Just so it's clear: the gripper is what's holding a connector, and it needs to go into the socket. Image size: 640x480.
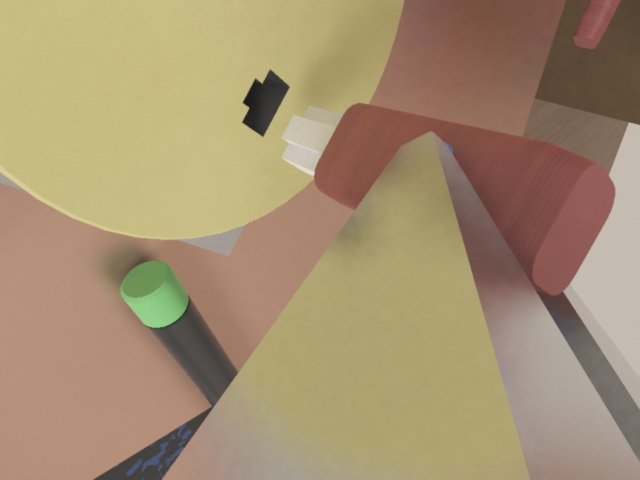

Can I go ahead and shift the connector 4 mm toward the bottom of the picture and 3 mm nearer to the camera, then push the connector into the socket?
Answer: No. That move goes the wrong way. Swing the connector's back end 2° toward the bottom of the picture and 13° further from the camera, pivoting on its leading end. Shift the connector 4 mm toward the top of the picture and 3 mm nearer to the camera. Then push it straight in.
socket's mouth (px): (266, 104)
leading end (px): (306, 139)
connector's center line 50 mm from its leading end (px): (525, 215)
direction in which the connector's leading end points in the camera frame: [-0.57, -0.34, 0.74]
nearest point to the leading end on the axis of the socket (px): (301, 117)
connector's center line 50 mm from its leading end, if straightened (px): (548, 241)
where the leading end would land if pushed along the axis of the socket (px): (271, 124)
